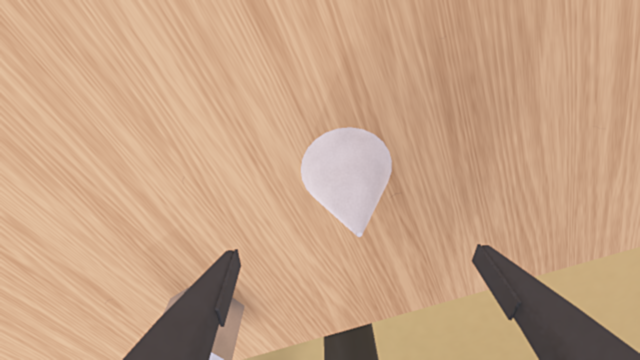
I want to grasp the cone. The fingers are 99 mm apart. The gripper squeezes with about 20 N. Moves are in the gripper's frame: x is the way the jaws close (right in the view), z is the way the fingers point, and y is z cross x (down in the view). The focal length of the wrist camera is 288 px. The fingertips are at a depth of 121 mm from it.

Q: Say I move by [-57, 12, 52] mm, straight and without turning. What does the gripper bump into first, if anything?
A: The cone

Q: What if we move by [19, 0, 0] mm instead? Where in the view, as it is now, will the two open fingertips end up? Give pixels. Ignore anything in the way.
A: [286, 256] and [519, 251]

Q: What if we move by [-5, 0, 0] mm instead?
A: [226, 257] and [461, 252]

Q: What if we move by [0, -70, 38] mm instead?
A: [234, 64] and [474, 61]

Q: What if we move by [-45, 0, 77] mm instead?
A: [196, 170] and [349, 168]
